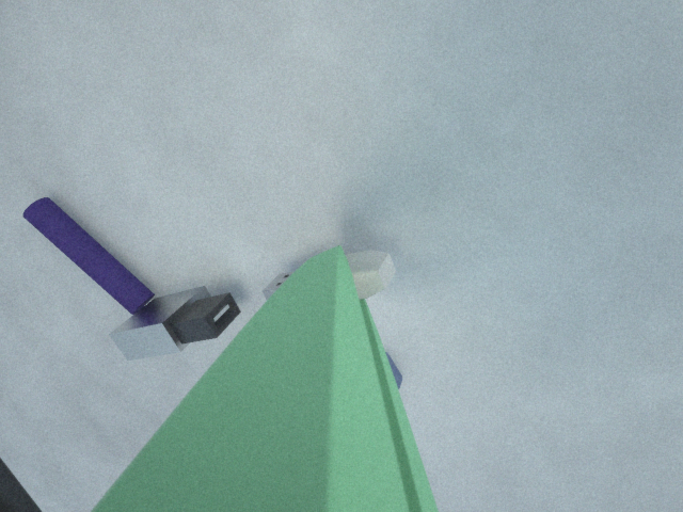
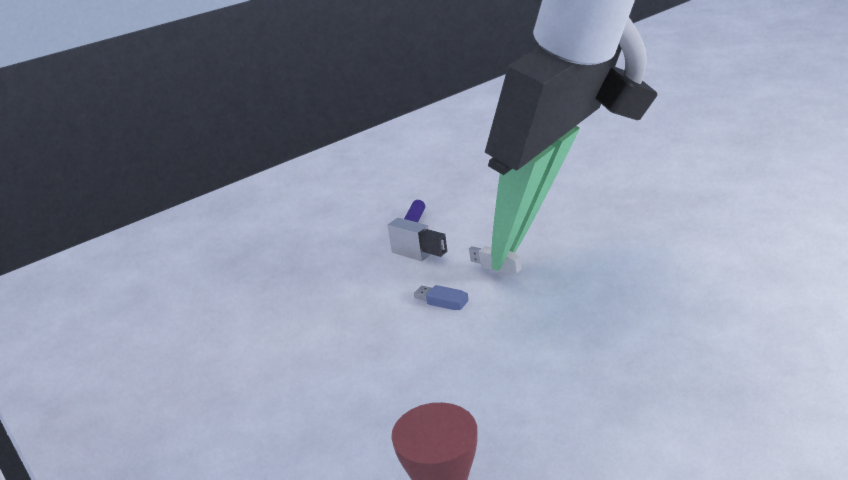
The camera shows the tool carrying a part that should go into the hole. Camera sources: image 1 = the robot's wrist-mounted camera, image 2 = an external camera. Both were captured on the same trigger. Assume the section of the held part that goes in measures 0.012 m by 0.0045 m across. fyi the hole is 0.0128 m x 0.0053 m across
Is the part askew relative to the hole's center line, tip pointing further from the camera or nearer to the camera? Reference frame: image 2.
Further
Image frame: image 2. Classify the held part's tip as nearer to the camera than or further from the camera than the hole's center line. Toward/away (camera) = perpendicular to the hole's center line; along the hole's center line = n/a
Further
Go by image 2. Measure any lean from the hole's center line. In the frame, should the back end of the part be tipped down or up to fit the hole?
down
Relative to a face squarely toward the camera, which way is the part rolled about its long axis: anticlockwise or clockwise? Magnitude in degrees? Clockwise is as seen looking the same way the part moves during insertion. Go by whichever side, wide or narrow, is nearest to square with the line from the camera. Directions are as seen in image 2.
Can't tell exactly from this view: somewhere between 23° anticlockwise and 51° anticlockwise. I'd look again from closer, or from another side.
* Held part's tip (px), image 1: [272, 287]
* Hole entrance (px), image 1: [224, 314]
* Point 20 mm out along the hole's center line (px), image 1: [265, 305]
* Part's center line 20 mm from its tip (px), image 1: [318, 280]
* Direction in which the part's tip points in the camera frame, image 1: [-0.85, 0.14, 0.50]
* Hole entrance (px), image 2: [443, 245]
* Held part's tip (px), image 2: [471, 253]
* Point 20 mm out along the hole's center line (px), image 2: [463, 251]
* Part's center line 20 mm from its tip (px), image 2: [491, 258]
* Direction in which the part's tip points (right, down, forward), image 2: [-0.75, -0.17, 0.64]
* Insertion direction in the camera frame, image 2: [-0.79, -0.22, 0.58]
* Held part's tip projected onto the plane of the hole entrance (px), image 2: [447, 247]
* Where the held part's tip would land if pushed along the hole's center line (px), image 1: [224, 298]
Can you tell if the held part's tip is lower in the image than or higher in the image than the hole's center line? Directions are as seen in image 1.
Higher
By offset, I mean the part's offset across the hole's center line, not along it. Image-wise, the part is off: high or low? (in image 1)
High
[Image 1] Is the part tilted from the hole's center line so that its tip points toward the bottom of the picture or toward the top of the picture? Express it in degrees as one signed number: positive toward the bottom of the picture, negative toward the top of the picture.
-4
